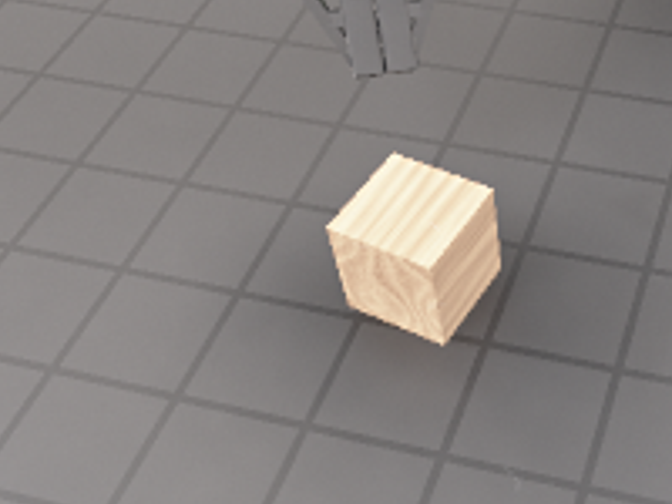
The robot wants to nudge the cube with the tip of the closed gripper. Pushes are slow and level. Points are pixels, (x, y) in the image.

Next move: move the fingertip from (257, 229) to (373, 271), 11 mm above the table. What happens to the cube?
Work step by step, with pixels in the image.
In the image, it goes mostly right.
The center of mass is at (418, 249).
The push's line passes below the center of mass.
Pushing right, below the center of mass, turns it counterclockwise.
Answer: It slides, and turns counterclockwise by about 20° (seen from above).
